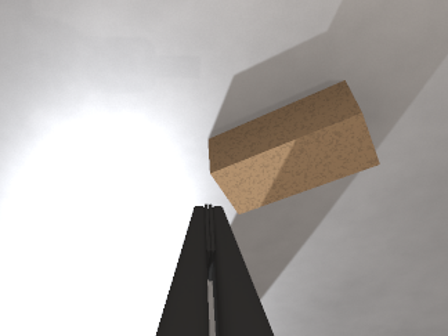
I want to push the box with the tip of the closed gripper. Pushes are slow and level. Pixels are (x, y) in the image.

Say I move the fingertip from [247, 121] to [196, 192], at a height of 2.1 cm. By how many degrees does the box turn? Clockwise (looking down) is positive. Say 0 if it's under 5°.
-18
